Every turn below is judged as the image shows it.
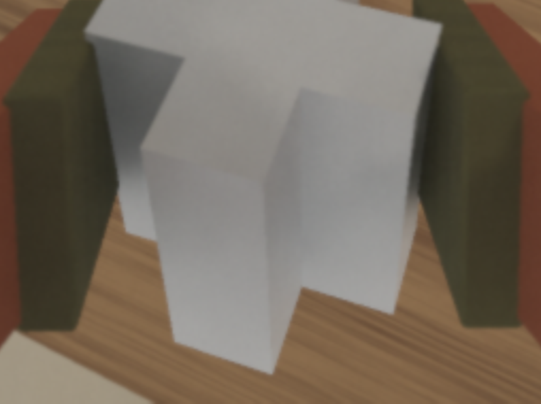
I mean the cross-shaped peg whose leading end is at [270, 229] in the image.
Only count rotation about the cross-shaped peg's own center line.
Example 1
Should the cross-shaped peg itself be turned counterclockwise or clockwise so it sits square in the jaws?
Counterclockwise
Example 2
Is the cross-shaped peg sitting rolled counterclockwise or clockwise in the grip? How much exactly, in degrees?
Clockwise, 19°
